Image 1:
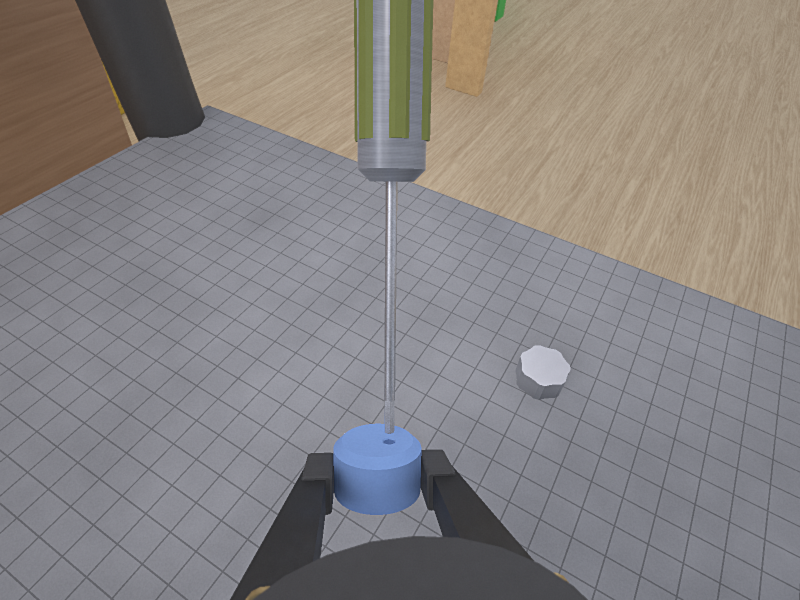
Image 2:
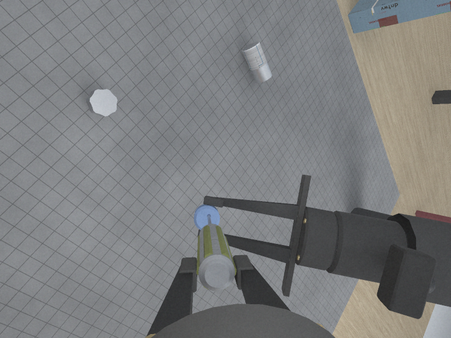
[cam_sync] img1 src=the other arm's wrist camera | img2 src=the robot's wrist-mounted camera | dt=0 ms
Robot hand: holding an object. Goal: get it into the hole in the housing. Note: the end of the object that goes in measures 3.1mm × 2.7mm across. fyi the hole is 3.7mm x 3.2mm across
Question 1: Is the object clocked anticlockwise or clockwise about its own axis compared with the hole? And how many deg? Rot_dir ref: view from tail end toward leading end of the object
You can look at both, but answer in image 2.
Unclear from this view: somewhere between 36° clockwise and 6° anticlockwise. I'd look again from closer, or from another side.

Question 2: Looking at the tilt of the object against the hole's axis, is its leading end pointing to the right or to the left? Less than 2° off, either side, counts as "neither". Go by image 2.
neither
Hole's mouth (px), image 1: [389, 441]
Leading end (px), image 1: [389, 432]
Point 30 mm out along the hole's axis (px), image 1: [390, 341]
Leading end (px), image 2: [208, 216]
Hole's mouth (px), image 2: [208, 216]
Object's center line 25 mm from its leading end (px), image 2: [209, 221]
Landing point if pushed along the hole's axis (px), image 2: [208, 216]
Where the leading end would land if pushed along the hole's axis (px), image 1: [389, 441]
